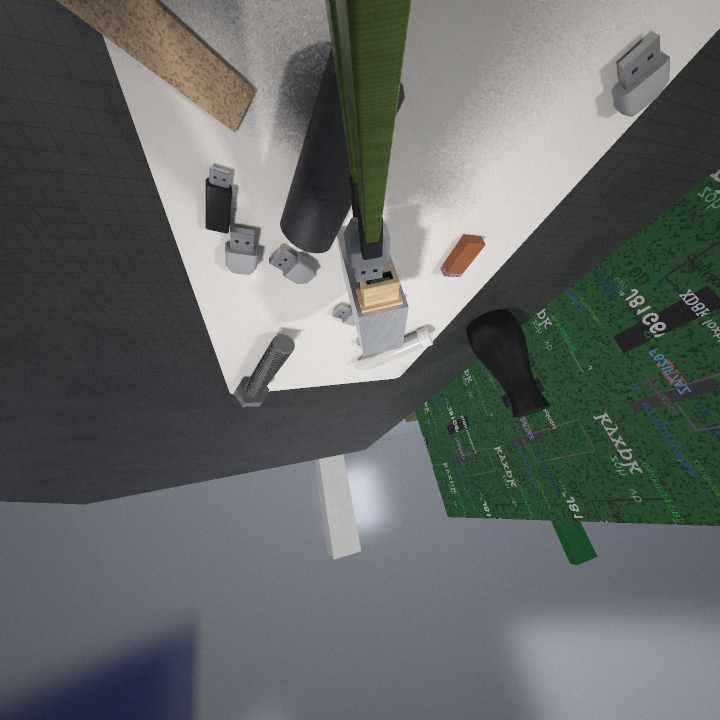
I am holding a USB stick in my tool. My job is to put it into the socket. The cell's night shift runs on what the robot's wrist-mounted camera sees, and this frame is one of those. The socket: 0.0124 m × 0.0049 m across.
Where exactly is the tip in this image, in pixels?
(368, 276)
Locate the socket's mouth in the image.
(379, 277)
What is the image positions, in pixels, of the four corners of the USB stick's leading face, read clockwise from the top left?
(355, 275), (380, 270), (382, 278), (356, 282)
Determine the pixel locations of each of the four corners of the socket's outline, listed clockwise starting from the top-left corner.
(364, 276), (390, 270), (393, 278), (367, 284)
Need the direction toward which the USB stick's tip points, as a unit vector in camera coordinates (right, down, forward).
[0.07, 0.42, 0.91]
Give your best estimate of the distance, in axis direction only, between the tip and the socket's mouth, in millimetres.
1.9
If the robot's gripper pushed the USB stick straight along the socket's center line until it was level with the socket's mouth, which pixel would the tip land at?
(369, 279)
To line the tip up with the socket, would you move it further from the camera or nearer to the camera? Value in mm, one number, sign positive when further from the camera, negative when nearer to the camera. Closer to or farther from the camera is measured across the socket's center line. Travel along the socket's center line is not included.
0.9
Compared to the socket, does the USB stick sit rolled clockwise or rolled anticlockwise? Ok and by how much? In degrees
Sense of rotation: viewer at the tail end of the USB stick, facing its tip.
3° clockwise
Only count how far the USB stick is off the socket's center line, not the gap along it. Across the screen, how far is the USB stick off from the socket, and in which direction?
4.7 mm to the left
